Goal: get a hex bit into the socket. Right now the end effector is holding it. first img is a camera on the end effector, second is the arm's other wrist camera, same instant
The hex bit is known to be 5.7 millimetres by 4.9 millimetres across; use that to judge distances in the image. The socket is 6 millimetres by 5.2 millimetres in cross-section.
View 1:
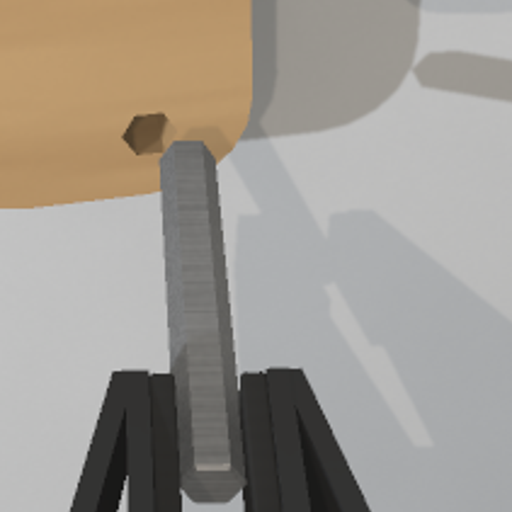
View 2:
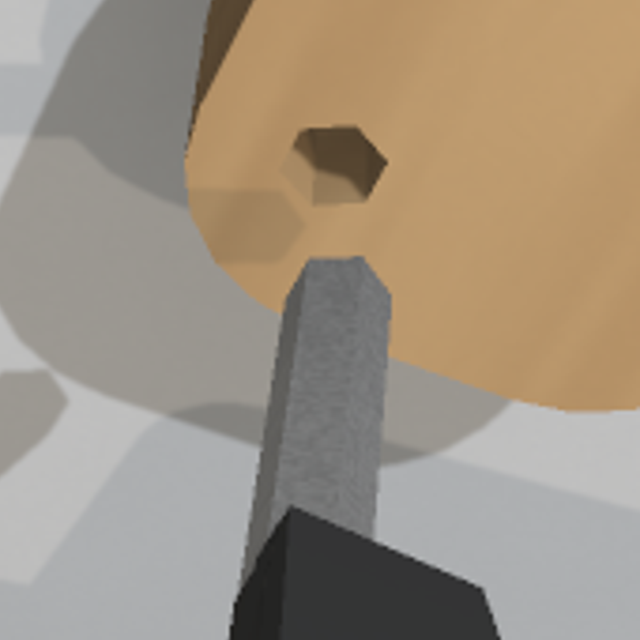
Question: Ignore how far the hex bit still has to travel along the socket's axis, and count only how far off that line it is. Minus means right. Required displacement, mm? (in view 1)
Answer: 3.2 mm
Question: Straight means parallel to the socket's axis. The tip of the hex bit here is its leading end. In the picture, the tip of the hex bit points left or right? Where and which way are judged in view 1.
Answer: right
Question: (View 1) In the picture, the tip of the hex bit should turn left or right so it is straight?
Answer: left
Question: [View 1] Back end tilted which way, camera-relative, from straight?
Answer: Away from the camera.
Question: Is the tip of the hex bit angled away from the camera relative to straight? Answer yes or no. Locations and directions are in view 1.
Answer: no
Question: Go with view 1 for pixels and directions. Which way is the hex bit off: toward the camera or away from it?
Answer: Toward the camera, 1.4 mm.
